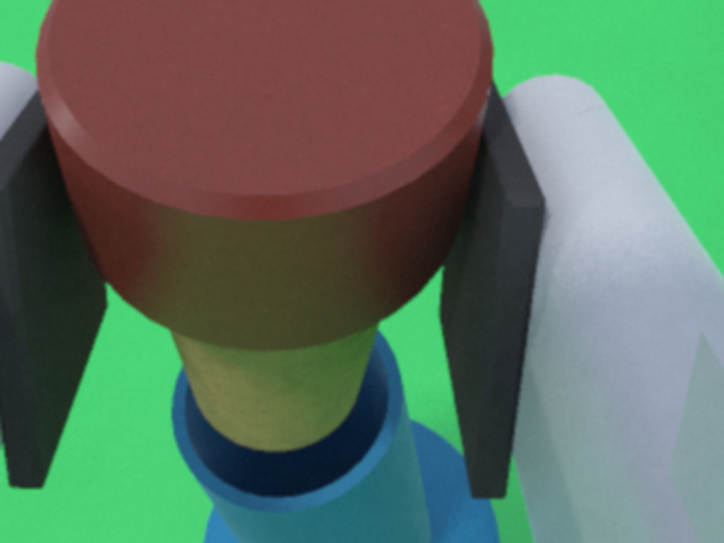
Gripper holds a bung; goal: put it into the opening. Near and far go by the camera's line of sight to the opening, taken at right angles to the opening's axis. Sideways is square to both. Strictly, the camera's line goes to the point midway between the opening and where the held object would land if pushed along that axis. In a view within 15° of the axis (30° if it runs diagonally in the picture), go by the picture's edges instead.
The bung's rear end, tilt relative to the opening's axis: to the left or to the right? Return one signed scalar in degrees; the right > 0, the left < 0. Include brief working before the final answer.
Tip at (276, 371)
30 mm back along its center line: (271, 187)
If it were straight, that would be at (206, 200)
The difference has a component of 64.8 px to the right
At about 12.92 px/mm, that's 64.8 / 12.92 = 5.0 mm
Its rear end leans asin(5.0 / 30) = 10° that way, so its tip points to the left
Answer: 10
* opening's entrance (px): (285, 395)
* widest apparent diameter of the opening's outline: 208 px
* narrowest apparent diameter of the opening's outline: 187 px
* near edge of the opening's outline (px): (323, 488)
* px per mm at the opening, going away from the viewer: 8.6
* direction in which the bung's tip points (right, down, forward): [-0.02, 0.61, 0.79]
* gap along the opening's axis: 5.8 mm
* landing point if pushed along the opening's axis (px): (286, 395)
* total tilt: 10°
